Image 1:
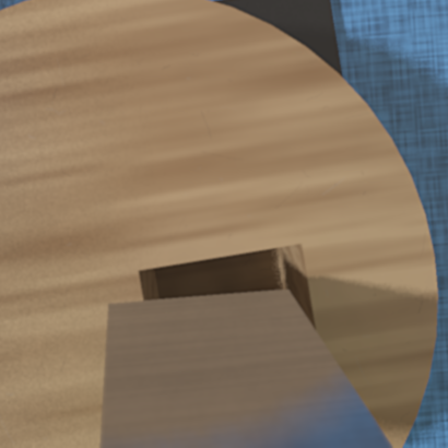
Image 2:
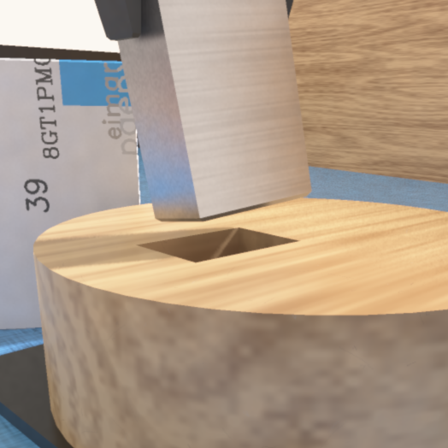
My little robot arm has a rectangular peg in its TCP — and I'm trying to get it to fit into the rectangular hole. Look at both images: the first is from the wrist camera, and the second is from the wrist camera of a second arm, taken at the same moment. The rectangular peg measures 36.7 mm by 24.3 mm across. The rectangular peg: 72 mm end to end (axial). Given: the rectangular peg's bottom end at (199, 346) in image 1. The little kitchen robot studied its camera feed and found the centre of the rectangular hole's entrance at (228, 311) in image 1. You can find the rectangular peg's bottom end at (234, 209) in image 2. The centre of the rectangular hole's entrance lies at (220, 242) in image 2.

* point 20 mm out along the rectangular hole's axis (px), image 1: (242, 359)
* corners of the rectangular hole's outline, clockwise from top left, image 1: (138, 270), (301, 243), (319, 351), (156, 378)
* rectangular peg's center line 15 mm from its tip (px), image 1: (213, 402)
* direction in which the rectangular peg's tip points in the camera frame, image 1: [-0.11, -0.17, 0.98]
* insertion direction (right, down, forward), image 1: [0.00, -0.02, 1.00]
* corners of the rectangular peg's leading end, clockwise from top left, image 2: (161, 221), (259, 198), (306, 196), (202, 222)
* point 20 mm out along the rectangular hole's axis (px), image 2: (219, 167)
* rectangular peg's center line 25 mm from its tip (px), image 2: (217, 115)
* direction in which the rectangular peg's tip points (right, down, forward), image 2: [0.16, 0.94, 0.28]
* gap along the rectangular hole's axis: 7.9 mm
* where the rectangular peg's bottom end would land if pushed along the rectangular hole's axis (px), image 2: (234, 237)
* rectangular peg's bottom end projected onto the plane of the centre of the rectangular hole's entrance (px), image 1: (197, 328)
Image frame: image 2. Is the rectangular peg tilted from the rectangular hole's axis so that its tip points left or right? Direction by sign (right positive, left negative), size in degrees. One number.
10
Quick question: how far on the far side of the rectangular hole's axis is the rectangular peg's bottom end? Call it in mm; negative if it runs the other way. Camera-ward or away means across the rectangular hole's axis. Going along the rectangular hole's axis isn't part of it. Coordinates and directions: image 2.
7.1
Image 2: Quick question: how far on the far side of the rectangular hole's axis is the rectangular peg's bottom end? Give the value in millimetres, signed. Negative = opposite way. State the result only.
7.1
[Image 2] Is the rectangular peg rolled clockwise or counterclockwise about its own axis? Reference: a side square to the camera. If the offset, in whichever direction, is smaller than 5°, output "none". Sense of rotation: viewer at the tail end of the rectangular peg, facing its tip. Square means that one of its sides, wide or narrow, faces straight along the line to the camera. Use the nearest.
counterclockwise
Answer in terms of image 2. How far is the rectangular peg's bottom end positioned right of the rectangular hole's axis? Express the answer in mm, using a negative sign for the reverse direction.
3.8
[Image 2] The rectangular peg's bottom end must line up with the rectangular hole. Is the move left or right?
left
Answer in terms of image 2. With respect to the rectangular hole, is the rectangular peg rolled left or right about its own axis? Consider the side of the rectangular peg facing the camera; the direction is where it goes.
left
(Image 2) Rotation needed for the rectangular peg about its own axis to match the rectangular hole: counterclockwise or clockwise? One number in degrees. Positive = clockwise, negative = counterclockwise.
-8
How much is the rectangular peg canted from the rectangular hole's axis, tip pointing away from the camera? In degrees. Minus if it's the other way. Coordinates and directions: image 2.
-4
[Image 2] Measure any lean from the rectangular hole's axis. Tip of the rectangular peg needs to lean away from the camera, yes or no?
Yes
